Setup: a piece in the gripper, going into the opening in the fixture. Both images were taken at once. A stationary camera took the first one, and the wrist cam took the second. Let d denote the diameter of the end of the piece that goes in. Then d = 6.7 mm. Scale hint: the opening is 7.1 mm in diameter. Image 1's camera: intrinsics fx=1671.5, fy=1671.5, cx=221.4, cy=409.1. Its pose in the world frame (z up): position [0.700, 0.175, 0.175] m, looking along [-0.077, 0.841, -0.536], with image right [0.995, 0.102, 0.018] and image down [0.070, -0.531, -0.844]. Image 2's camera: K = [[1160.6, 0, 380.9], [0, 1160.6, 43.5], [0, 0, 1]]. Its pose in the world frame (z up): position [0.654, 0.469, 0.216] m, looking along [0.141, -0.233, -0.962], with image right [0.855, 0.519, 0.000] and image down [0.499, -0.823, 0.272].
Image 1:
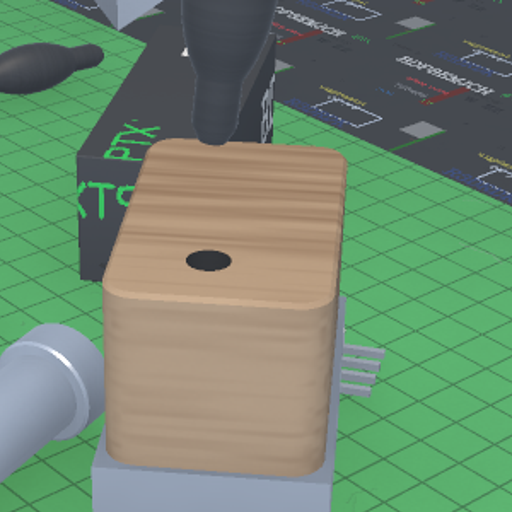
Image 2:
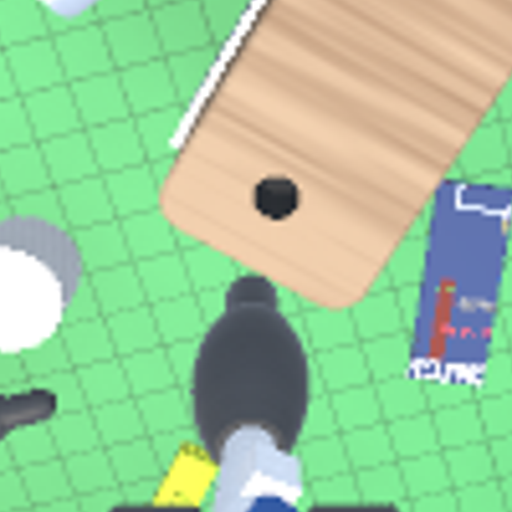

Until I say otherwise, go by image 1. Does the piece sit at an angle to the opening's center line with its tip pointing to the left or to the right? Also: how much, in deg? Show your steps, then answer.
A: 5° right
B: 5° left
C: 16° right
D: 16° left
Tip at (212, 140)
10 mm back along its center line: (220, 73)
If it were straight, that would be at (213, 74)
The difference has a component of 6.7 px to the right
At about 7.07 px/mm, that's 6.7 / 7.07 = 0.9 mm
Its back end leans asin(0.9 / 10) = 5° that way, so its tip points to the left
Answer: B
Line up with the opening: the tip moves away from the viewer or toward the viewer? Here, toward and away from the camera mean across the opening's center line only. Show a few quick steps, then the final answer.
Image 1: tip at (212, 140), opening at (208, 260)
Image 2: tip at (251, 288), opening at (276, 197)
Let g be the gap along the axis, d the offset away from image 1's camera, and s the offset to the right in image 1
s ≈ 0.3 mm
In image 1 it looks 17.3 mm out along the axis: 0.89 g + 0.46 d = 17.3
In image 2 it looks 12.2 mm out along the axis: 0.4 g - 0.89 d + 0.2 s = 12.2
Solving: g = 21.5 mm, d = -4.0 mm
Answer: away
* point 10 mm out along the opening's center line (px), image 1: (209, 201)
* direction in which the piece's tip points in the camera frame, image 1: [-0.11, 0.86, 0.50]
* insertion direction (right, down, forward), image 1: [-0.02, 0.84, 0.54]
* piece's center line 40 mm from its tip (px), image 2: (249, 484)
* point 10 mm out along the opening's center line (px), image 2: (270, 226)
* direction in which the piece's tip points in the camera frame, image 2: [-0.10, -0.28, 0.95]
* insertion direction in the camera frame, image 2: [0.00, -0.27, 0.96]
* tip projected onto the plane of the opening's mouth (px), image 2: (267, 220)
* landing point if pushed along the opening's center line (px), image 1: (210, 272)
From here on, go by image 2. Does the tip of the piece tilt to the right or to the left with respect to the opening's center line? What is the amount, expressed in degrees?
left, 6°
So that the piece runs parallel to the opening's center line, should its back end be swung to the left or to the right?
left
